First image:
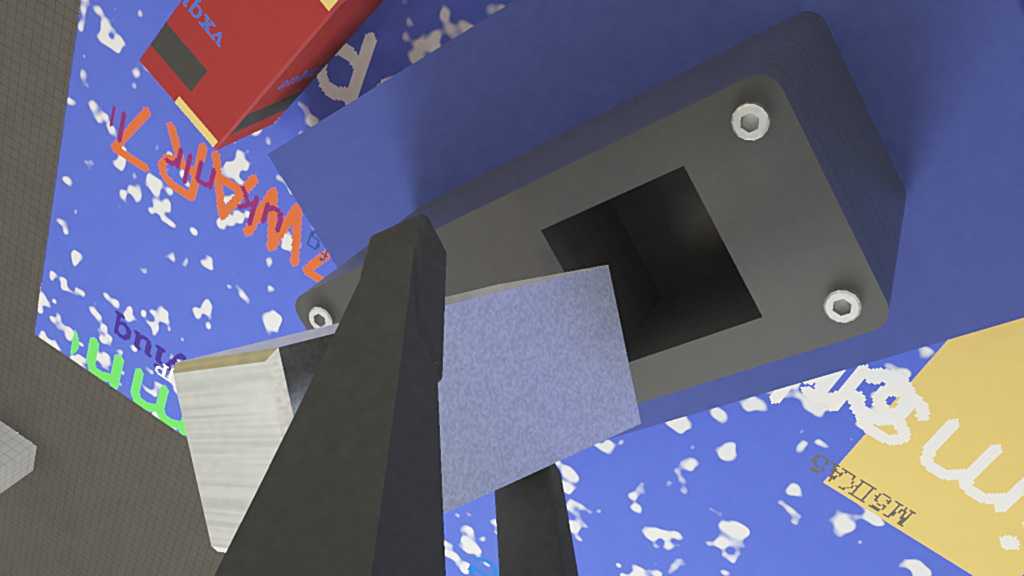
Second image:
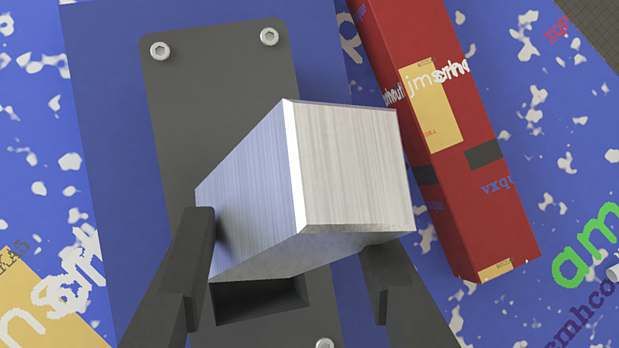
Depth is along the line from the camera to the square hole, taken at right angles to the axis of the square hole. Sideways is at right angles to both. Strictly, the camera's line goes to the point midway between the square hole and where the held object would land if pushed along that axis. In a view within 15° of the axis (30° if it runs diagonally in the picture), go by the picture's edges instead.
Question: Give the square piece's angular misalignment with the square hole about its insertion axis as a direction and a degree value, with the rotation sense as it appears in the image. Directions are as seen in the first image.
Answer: clockwise 8 deg
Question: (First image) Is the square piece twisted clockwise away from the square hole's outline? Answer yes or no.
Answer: Yes
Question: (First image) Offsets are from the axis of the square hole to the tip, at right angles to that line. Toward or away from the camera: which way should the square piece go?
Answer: Toward the camera
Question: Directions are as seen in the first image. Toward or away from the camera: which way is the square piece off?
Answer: Away from the camera
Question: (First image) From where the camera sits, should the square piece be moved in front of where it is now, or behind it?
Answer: in front
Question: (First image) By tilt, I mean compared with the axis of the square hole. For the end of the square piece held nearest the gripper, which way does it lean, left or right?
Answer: left
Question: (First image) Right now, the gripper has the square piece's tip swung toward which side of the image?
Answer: Right
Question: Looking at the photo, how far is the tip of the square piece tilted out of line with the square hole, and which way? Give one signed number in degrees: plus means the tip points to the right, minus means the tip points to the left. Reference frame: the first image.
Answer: 23°
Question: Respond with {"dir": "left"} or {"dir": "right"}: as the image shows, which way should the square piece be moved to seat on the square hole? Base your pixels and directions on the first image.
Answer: {"dir": "right"}
